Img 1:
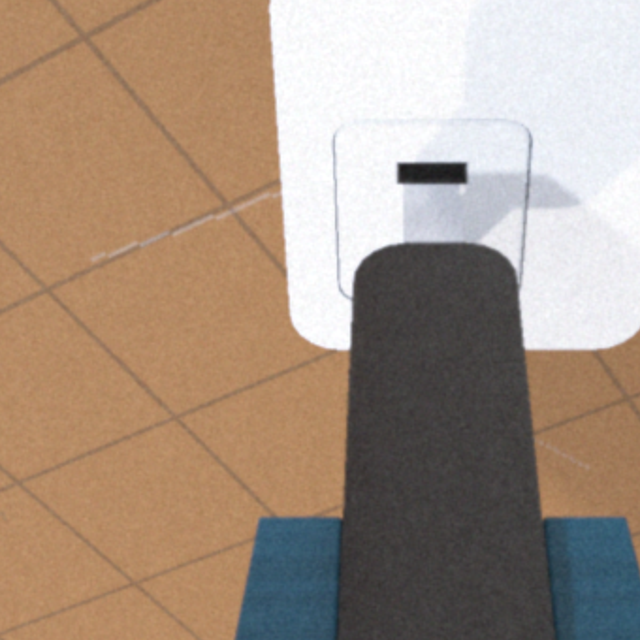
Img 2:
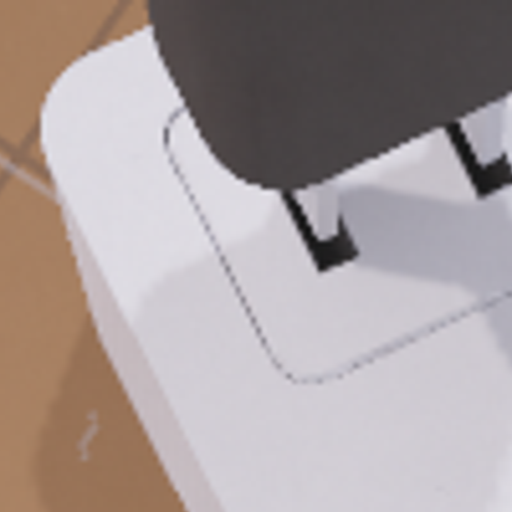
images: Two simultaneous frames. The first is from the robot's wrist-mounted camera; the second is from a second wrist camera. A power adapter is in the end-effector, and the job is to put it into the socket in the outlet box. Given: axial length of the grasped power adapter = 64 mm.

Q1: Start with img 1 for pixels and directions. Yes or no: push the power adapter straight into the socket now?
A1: Yes. It's lined up and straight, so guide it straight in.
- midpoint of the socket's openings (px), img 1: [431, 216]
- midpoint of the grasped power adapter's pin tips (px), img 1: [430, 230]
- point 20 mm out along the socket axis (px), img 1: [434, 341]
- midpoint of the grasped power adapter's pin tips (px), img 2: [389, 162]
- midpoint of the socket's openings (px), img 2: [394, 177]
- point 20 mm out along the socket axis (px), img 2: [396, 3]
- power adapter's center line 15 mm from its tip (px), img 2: [390, 33]
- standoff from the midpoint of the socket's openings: 2.1 mm
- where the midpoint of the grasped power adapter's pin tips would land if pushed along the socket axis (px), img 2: [389, 178]
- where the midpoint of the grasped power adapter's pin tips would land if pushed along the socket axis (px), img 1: [430, 218]
